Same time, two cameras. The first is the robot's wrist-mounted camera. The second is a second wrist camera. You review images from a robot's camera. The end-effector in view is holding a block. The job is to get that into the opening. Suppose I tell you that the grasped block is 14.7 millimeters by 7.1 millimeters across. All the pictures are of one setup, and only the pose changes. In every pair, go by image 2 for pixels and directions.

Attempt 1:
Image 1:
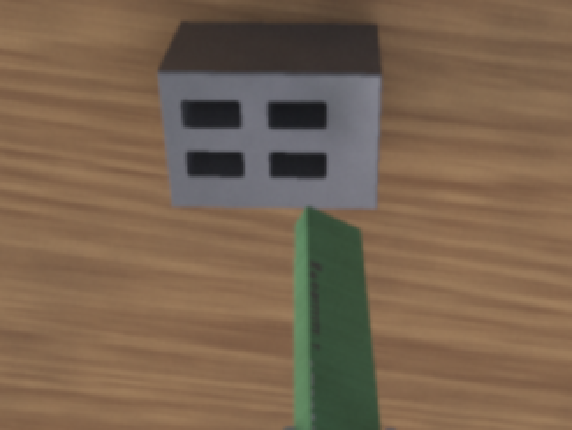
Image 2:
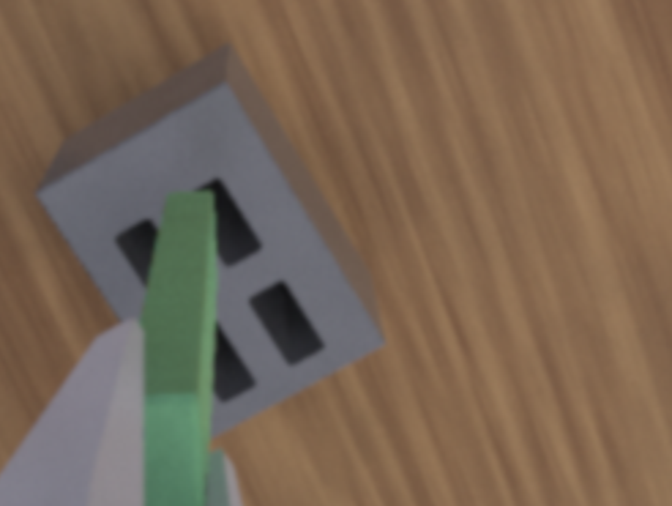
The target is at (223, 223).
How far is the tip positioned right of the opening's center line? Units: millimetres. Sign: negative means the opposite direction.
-4.8
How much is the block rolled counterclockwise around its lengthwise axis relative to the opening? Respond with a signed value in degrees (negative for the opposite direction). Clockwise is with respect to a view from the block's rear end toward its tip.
-28.4
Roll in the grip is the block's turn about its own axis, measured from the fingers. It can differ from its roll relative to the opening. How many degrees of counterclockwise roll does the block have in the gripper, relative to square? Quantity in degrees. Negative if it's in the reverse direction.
-28.5
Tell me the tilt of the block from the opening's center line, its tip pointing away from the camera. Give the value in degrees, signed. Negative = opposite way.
+3.7
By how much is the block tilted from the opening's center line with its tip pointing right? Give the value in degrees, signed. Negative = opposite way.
-0.6
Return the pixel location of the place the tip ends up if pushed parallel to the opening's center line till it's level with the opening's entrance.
(200, 182)
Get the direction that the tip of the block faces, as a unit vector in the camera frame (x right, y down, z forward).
[-0.02, -0.23, 0.97]
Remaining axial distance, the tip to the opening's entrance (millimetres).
30.5 mm

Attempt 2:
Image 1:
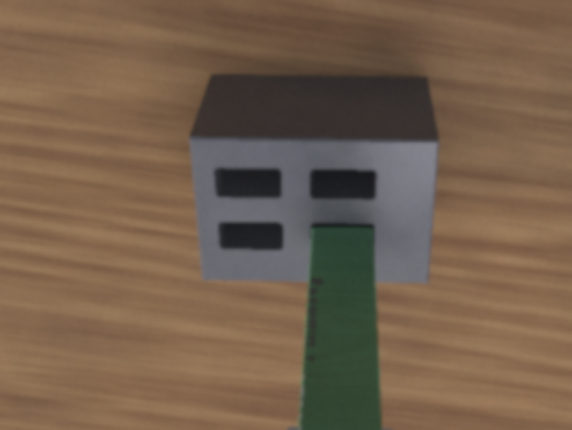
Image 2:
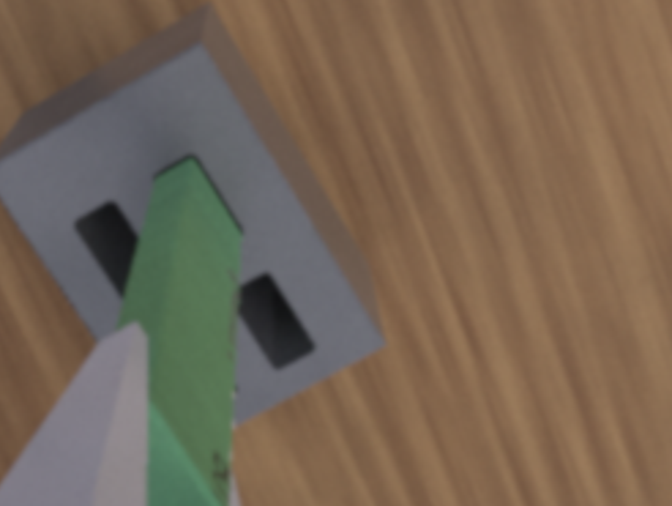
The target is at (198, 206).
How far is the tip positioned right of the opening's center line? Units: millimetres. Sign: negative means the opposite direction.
0.0
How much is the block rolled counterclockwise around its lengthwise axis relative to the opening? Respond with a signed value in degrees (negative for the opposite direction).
0.0
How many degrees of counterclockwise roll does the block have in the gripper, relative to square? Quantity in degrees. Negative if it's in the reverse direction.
0.0
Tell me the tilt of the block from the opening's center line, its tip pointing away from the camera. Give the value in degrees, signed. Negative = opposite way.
0.0
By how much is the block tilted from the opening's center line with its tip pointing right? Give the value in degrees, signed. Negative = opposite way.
0.0
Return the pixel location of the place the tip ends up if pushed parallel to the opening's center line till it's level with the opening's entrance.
(198, 206)
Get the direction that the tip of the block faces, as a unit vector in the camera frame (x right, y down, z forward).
[0.00, -0.29, 0.96]
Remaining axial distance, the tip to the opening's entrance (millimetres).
0.6 mm
